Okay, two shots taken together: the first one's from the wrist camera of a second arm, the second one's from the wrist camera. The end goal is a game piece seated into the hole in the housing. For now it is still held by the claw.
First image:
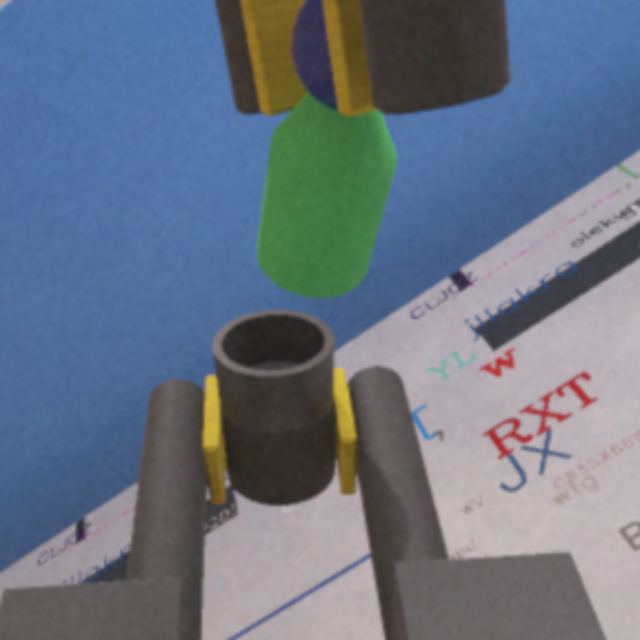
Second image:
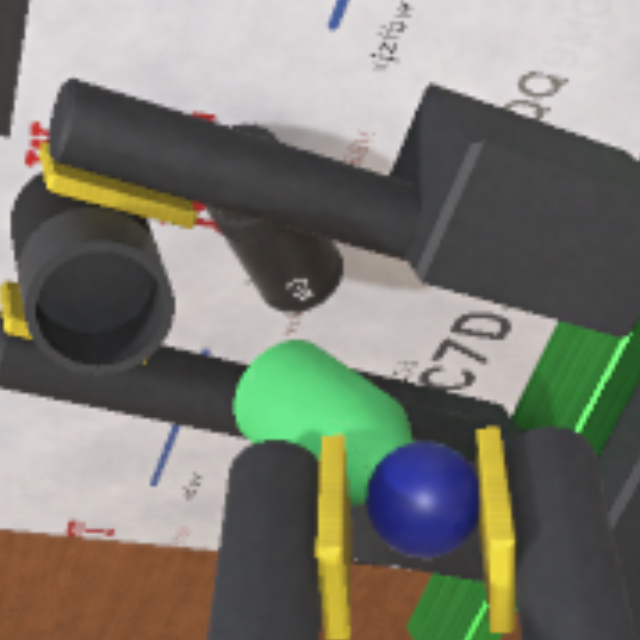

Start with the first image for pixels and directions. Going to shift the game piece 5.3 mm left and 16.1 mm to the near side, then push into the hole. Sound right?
No. That move goes the wrong way. Swing the game piece's rear end 9° left and 17° to the far side, pivoting on its leading end. Shift the game piece 5.3 mm left and 16.1 mm to the far side. Then slide it straight in.
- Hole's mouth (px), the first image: (273, 341)
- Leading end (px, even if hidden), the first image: (311, 259)
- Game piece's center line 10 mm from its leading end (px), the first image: (326, 188)
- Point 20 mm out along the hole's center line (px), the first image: (264, 206)
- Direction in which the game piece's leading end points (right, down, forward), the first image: [-0.13, 0.56, 0.82]
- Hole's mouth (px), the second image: (100, 310)
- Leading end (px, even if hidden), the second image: (282, 392)
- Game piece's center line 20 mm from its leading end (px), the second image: (389, 473)
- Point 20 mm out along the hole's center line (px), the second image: (123, 397)
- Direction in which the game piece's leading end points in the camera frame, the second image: [-0.59, -0.46, 0.67]
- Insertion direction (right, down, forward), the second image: [-0.29, -0.57, 0.77]
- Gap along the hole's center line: 20.6 mm
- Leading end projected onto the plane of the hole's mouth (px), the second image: (245, 305)
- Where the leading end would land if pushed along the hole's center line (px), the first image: (316, 407)

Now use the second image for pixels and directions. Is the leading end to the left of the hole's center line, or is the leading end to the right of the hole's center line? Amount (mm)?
16.0 mm right

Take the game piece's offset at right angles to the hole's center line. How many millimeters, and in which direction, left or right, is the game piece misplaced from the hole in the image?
16.0 mm, right

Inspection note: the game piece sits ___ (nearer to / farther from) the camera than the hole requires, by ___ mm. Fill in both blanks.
Farther from, 5.3 mm

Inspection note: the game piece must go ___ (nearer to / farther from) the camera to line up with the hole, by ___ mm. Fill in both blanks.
Nearer to, 5.3 mm
